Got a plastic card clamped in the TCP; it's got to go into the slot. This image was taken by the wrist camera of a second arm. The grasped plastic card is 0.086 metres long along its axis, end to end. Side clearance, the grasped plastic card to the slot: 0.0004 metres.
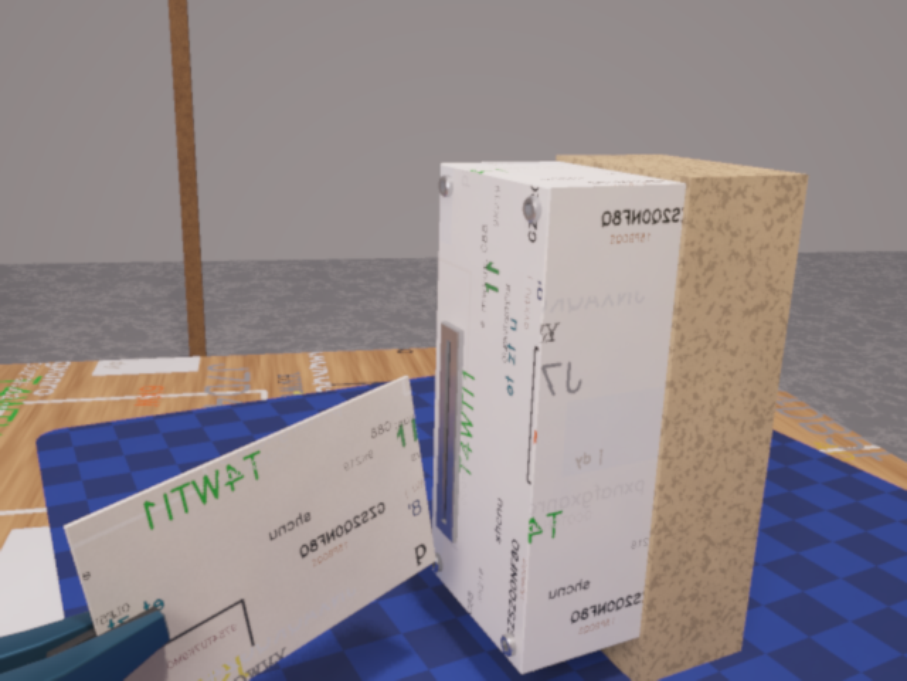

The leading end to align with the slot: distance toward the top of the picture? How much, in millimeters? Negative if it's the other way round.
8.7
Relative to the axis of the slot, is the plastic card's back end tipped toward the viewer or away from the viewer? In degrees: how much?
12.1° toward
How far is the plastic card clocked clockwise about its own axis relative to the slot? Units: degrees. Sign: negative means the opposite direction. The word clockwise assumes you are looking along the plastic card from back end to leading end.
-2.9
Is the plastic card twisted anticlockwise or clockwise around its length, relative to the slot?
Anticlockwise
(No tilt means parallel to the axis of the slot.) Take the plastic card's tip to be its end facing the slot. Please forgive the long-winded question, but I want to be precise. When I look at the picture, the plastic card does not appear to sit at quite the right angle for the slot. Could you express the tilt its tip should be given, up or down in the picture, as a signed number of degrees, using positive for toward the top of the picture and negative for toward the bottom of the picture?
-14.7°
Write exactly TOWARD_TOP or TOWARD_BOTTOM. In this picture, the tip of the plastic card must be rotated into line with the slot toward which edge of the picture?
TOWARD_BOTTOM
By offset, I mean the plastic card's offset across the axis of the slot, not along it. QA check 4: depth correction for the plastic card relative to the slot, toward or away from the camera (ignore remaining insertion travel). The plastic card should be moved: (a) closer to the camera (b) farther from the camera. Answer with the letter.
b
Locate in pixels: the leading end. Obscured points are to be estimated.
(422, 471)
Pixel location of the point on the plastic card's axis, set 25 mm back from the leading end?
(345, 512)
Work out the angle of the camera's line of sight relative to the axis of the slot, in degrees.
65.8
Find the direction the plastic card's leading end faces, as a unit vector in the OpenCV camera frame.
[0.71, -0.31, 0.63]
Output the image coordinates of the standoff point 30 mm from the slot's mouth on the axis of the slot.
(346, 451)
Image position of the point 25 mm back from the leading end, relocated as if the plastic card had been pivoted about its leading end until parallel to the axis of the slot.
(330, 488)
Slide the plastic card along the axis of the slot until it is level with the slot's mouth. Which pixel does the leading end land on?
(473, 461)
